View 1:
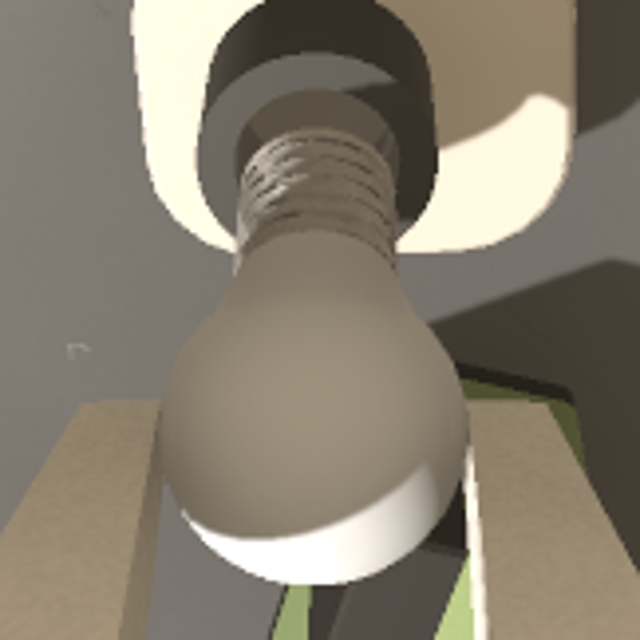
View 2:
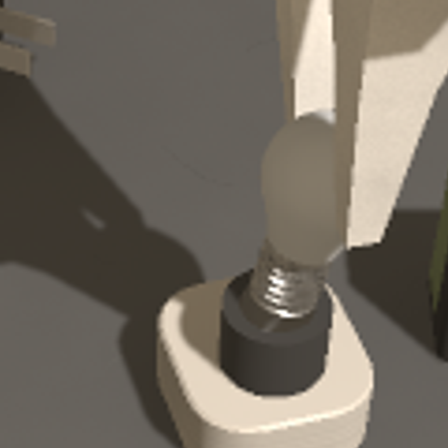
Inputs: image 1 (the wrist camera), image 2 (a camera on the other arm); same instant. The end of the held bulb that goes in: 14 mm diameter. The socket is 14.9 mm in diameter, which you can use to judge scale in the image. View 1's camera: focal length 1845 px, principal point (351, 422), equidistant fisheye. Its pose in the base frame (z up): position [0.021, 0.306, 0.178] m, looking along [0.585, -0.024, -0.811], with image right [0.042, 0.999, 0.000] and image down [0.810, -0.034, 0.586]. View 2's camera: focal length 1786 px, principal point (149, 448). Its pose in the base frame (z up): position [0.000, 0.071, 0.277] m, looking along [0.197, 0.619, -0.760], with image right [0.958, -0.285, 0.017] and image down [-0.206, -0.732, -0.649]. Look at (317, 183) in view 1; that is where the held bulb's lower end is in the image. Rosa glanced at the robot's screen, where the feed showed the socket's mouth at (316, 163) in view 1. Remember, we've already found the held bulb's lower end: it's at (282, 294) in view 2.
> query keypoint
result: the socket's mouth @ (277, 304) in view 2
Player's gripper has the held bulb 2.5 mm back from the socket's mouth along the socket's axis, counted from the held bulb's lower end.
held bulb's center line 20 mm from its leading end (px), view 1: (314, 345)
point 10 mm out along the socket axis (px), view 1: (315, 218)
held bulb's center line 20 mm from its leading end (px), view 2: (311, 215)
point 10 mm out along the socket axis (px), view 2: (281, 267)
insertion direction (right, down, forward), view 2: [-0.02, 0.65, 0.76]
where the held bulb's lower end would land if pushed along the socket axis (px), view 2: (281, 303)
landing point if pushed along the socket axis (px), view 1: (318, 170)

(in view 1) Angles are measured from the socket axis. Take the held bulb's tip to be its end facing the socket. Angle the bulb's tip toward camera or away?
away

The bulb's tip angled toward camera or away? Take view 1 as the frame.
toward
